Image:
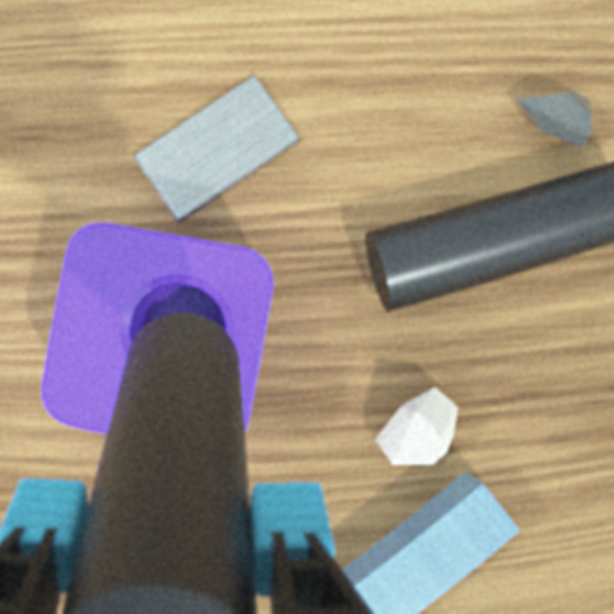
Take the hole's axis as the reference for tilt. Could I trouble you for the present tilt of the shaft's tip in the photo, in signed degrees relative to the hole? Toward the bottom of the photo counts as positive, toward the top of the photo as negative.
-20.0°
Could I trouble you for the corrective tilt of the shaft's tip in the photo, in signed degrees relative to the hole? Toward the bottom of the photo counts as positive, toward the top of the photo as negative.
+20.0°
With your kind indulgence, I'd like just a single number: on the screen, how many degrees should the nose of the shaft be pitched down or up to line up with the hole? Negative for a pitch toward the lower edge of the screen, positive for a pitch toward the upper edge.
-20.0°
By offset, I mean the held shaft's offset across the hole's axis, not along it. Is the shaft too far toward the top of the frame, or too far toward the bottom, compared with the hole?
Too far toward the bottom
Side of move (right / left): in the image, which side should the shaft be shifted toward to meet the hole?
Left
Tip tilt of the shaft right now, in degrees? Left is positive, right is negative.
+1.7°
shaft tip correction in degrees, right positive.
1.7
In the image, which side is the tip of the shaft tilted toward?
Left
